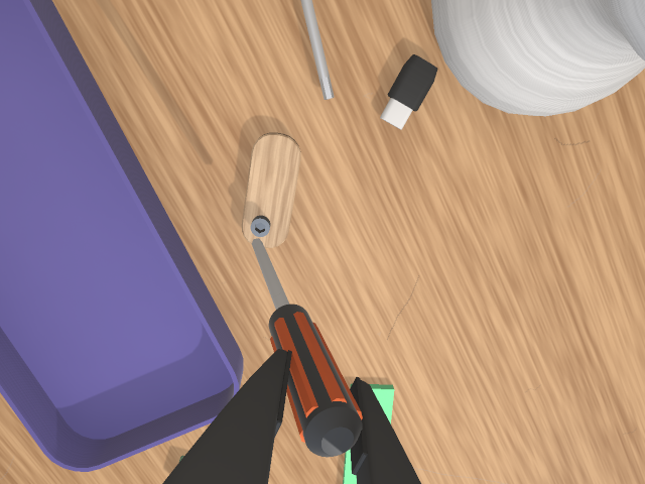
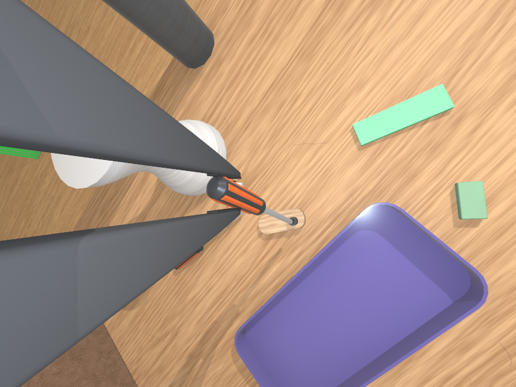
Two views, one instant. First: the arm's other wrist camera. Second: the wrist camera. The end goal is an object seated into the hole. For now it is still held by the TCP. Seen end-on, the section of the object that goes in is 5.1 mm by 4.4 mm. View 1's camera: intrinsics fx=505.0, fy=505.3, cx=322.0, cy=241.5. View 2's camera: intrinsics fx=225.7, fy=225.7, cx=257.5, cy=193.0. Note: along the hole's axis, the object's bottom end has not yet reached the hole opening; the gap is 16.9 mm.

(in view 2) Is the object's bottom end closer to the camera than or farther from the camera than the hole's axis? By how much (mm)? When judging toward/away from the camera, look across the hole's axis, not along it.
2.9 mm closer

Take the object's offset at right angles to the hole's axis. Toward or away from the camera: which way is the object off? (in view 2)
Toward the camera

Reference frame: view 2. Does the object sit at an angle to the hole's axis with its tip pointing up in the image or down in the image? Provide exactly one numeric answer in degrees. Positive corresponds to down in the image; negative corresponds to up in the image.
12

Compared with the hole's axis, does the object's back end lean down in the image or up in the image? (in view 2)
Up

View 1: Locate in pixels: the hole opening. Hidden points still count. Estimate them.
x=260, y=227

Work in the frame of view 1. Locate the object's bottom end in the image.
x=256, y=242

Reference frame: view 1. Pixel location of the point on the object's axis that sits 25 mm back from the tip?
x=264, y=261

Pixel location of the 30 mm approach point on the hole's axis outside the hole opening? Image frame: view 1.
x=255, y=244

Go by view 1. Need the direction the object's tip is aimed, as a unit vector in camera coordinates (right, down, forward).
[-0.25, -0.31, 0.92]

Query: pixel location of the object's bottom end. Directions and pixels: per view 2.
x=290, y=221

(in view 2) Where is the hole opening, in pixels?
x=292, y=221

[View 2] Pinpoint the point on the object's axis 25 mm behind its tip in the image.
x=282, y=218

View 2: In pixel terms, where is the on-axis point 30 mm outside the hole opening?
x=284, y=223

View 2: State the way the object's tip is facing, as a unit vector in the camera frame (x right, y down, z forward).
[0.43, 0.25, 0.87]

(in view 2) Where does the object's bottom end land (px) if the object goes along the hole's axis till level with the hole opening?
x=294, y=220

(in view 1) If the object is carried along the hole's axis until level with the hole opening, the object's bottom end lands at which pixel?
x=259, y=233

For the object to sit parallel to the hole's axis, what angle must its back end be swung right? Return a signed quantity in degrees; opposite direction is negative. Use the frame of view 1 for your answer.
-12

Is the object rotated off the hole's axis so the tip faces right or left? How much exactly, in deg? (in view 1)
12° left
